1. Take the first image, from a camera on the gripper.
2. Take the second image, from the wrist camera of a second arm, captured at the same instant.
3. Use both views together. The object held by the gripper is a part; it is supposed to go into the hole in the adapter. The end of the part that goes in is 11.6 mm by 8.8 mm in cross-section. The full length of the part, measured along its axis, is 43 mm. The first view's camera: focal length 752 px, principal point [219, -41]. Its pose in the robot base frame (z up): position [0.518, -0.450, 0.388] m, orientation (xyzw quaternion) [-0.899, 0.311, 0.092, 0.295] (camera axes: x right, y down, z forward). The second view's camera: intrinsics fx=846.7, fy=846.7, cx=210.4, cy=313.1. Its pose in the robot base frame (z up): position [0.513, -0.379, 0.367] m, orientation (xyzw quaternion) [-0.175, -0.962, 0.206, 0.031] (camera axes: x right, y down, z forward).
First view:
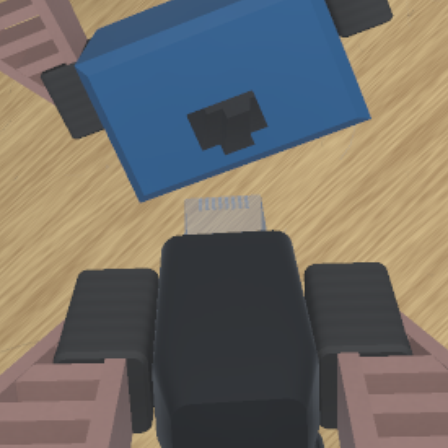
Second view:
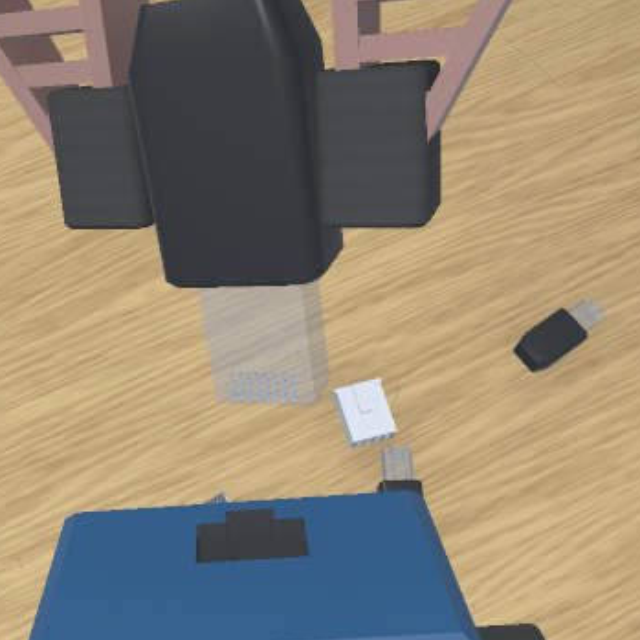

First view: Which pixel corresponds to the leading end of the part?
[223, 215]

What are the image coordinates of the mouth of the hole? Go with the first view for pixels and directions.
[227, 120]

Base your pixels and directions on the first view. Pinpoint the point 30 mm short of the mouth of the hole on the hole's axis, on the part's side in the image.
[221, 218]

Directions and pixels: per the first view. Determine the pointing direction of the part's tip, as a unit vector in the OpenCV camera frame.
[-0.03, -0.19, 0.98]

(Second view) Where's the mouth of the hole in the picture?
[251, 539]

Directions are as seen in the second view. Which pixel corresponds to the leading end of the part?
[274, 391]

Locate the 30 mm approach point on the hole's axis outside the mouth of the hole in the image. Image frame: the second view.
[230, 282]

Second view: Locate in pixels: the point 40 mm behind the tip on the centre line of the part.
[220, 26]

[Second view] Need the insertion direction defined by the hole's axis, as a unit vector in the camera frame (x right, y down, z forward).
[0.09, 0.93, 0.35]

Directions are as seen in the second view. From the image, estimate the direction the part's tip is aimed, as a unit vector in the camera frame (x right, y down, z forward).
[0.16, 0.93, 0.34]

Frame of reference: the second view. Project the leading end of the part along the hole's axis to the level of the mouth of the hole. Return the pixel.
[280, 493]

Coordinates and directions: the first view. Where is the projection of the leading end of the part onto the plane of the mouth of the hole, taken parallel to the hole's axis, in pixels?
[226, 172]

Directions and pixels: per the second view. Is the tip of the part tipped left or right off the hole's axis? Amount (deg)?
Right, 4°

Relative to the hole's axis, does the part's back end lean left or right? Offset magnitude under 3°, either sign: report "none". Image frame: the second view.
Left

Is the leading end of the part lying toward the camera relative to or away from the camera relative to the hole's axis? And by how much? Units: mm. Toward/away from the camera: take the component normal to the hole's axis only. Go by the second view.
Away, 8.8 mm

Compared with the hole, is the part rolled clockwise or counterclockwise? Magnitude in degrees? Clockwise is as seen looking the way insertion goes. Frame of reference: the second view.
Clockwise, 20°

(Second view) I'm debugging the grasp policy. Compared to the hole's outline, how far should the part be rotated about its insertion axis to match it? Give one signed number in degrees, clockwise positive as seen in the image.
-20°
